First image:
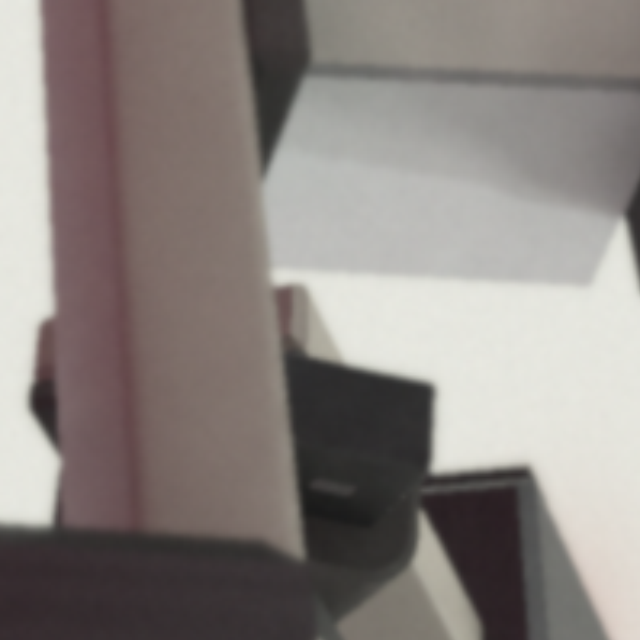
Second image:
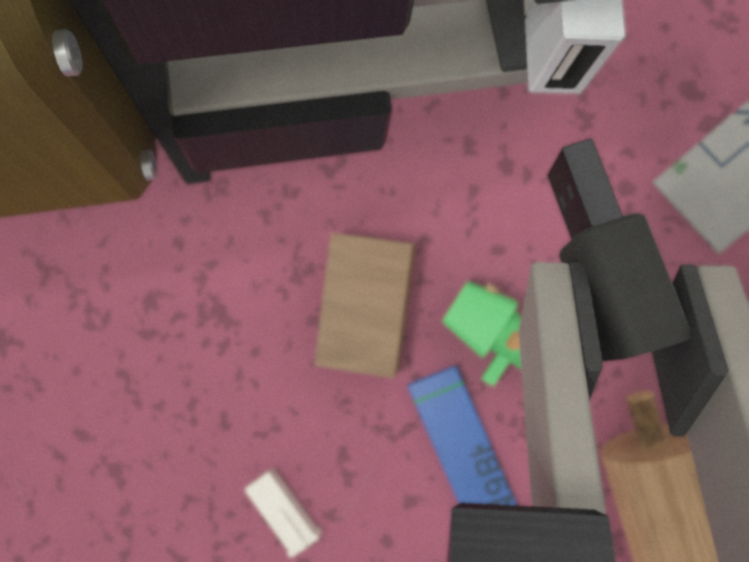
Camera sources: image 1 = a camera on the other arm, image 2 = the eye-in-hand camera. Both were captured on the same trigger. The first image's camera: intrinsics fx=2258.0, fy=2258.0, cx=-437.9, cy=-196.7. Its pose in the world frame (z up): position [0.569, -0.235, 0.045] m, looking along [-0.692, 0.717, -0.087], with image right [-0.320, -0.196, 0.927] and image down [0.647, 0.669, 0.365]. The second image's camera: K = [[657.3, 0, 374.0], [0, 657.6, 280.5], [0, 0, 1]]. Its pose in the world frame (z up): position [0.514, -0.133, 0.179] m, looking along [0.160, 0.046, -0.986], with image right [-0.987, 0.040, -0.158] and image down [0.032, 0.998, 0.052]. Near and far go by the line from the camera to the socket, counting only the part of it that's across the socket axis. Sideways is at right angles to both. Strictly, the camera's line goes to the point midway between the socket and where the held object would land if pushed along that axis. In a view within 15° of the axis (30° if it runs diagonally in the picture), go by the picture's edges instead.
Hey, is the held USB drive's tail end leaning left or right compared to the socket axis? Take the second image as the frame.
Right
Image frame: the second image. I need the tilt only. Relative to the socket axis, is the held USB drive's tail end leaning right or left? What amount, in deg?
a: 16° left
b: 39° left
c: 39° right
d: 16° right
d
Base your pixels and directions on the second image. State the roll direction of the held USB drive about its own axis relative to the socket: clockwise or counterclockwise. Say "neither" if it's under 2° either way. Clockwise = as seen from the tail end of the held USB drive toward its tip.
Counterclockwise
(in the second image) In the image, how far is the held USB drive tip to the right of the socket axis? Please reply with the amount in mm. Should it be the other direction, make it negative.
-1.5
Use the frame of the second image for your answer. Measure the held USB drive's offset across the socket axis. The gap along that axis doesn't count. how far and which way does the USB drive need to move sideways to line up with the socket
1.5 mm right
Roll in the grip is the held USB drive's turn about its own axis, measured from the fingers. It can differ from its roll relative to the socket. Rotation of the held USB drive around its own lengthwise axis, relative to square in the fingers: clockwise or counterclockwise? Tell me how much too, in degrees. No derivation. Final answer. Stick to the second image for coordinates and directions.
0°
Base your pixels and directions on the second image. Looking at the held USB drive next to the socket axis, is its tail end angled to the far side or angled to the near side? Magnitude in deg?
7° to the far side
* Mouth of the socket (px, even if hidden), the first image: (377, 202)
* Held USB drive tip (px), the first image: (307, 399)
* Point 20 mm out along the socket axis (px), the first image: (297, 448)
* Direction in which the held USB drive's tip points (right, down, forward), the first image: [-0.06, -0.50, -0.86]
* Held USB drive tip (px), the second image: (567, 156)
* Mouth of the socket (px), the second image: (573, 68)
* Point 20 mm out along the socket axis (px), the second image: (581, 196)
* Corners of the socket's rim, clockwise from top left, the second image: (571, 44), (607, 45), (574, 89), (543, 88)
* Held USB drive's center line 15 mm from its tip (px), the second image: (604, 252)
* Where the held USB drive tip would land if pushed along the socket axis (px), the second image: (562, 70)
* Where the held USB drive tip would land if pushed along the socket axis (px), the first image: (363, 225)
